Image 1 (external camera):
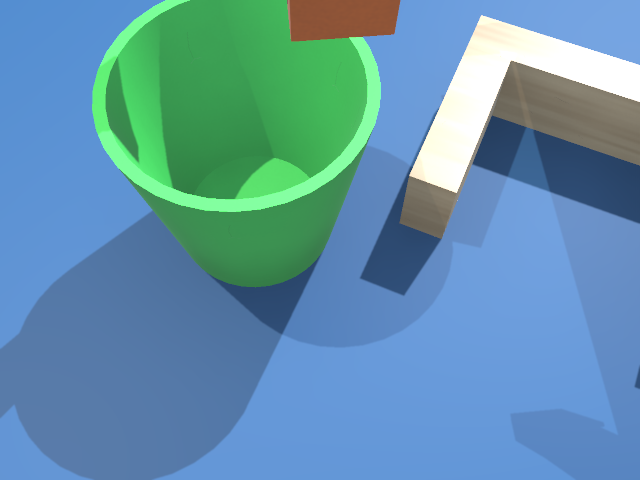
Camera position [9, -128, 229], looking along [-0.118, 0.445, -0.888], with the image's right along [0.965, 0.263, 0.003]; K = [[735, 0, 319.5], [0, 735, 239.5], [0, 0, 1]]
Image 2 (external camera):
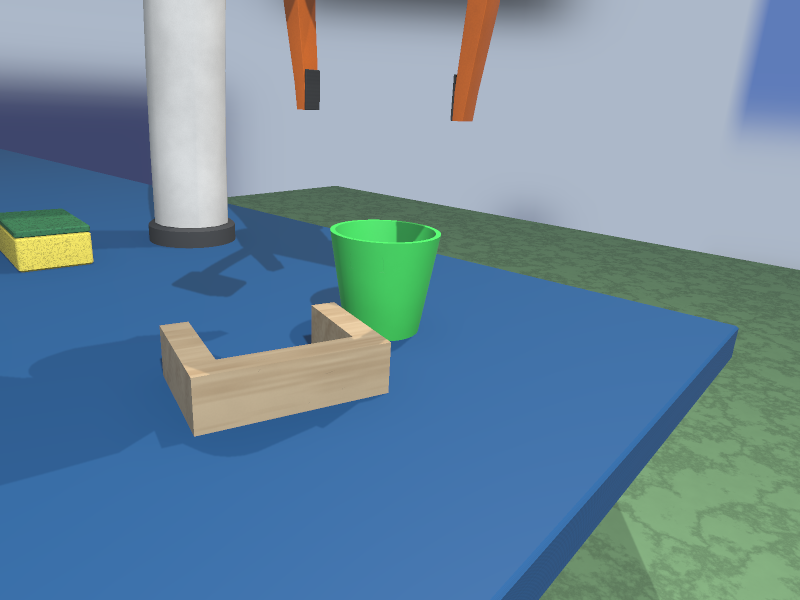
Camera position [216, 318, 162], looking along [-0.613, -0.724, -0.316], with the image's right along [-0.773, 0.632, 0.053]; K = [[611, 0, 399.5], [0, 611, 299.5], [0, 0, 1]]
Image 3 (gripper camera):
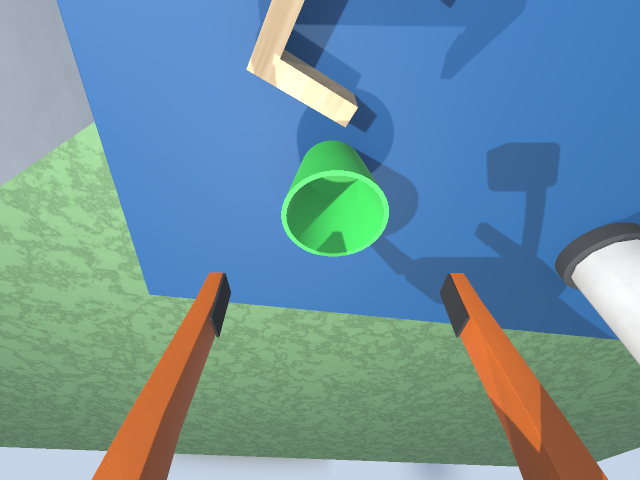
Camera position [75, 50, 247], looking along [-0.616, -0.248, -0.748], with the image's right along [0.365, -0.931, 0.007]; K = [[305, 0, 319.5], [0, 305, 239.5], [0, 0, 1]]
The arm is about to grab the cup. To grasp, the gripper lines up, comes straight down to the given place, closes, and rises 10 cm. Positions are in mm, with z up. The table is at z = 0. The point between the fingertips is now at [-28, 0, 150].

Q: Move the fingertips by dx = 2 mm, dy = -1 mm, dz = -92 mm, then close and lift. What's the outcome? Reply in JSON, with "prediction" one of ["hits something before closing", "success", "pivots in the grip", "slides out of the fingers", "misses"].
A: {"prediction": "success"}
